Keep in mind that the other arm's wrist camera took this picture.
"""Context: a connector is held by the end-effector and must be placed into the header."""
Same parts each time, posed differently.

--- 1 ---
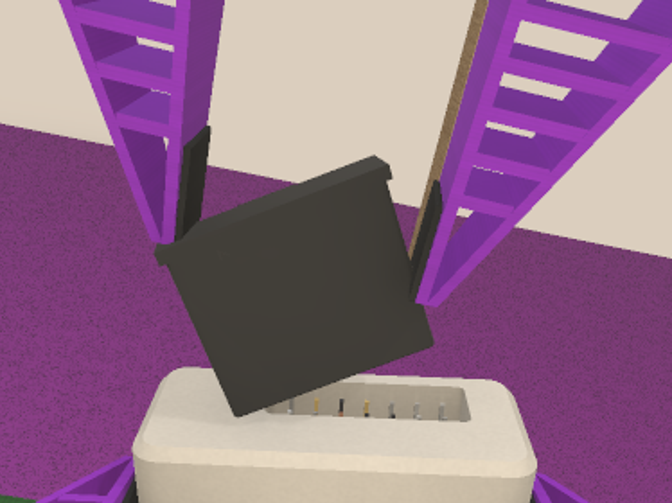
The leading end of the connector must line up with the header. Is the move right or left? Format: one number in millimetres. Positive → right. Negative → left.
6.2

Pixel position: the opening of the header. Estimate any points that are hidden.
(367, 399)

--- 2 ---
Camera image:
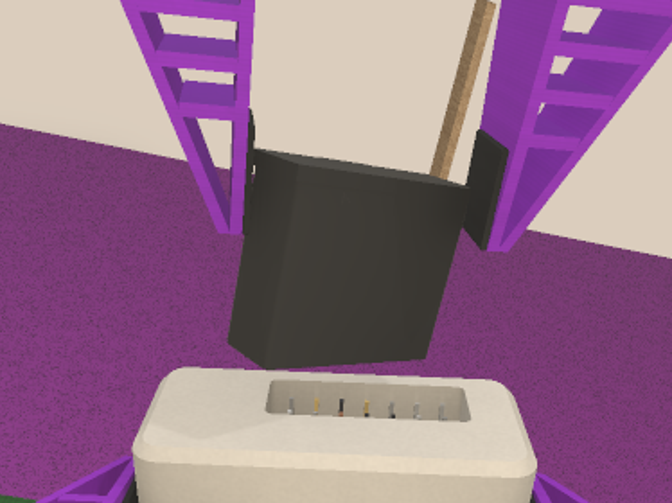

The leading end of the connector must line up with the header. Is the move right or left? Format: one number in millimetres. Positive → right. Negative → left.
6.1

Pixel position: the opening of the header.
(367, 399)

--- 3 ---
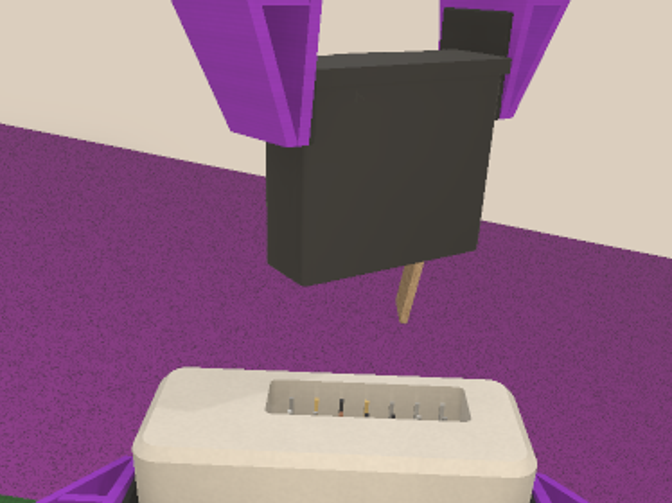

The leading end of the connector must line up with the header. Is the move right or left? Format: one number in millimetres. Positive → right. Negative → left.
0.3

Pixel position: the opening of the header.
(367, 399)

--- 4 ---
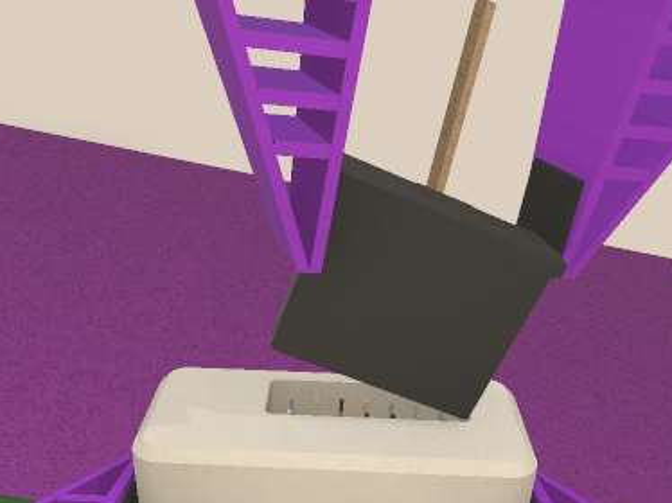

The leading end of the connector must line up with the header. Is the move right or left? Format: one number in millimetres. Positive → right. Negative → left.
-0.2

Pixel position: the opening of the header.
(367, 399)

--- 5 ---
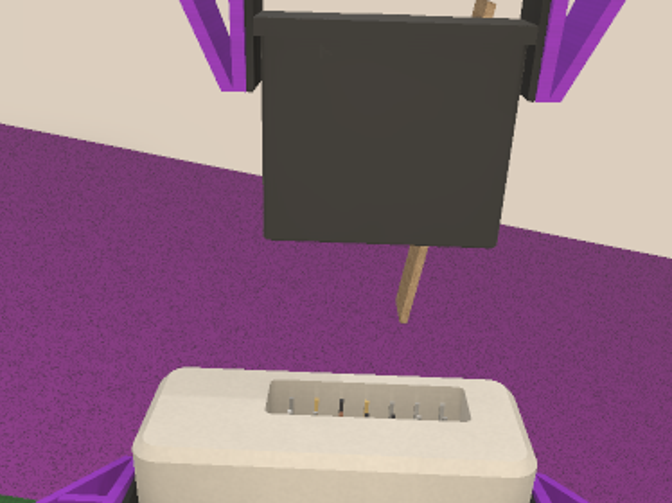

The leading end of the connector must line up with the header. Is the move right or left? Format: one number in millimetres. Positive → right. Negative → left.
0.0

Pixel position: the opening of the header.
(367, 399)

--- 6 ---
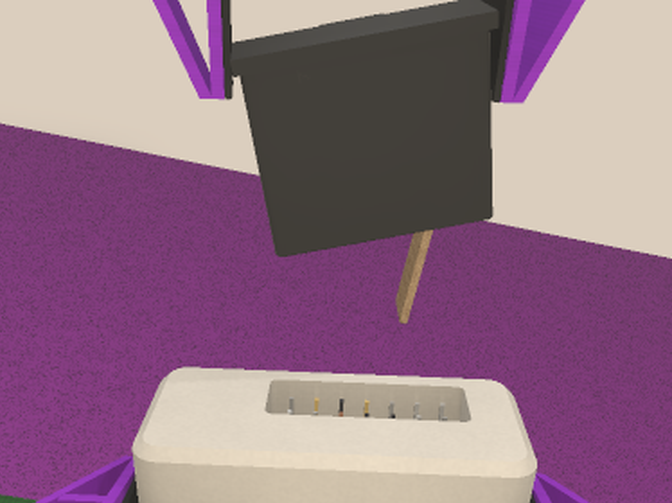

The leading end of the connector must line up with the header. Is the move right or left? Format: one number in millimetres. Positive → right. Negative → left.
0.0

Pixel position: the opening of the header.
(367, 399)

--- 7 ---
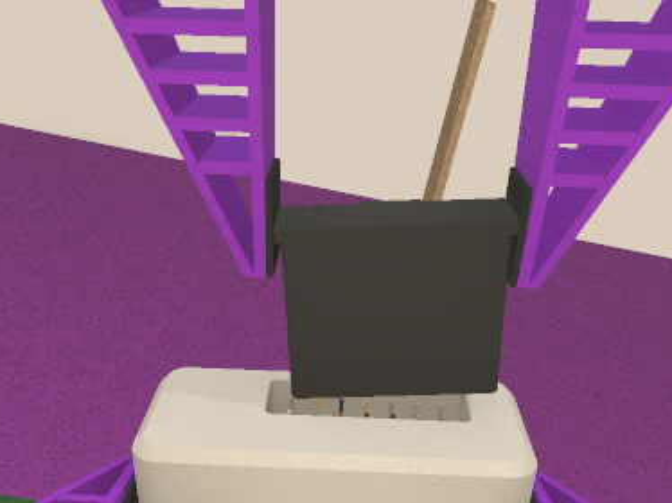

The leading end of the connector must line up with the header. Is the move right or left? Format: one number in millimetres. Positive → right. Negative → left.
-3.8

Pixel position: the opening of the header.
(367, 399)

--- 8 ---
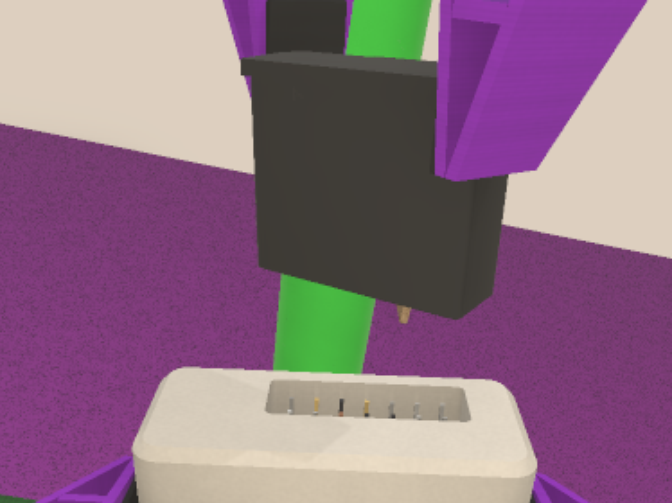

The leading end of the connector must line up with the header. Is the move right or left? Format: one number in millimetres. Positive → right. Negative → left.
0.7

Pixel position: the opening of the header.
(367, 399)
